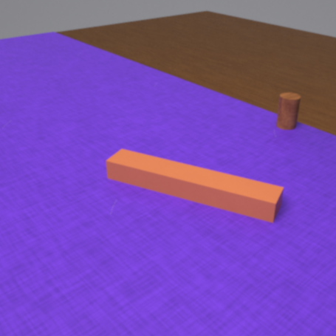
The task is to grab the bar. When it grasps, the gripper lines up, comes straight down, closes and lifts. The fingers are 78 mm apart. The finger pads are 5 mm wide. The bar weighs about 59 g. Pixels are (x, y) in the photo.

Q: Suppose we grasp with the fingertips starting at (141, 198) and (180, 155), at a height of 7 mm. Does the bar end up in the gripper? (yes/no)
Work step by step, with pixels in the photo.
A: Way in: clear.
The fingers overlap it by 11 mm from their tips.
Width at the pads: 24 mm
Once gripped, the pads press on it about 5° from head-on.
Weight: about 59 g
Center of mass: (190, 182), 28 mm horizontally from the middle of where it's gripped
The pads can hold that.
Answer: yes
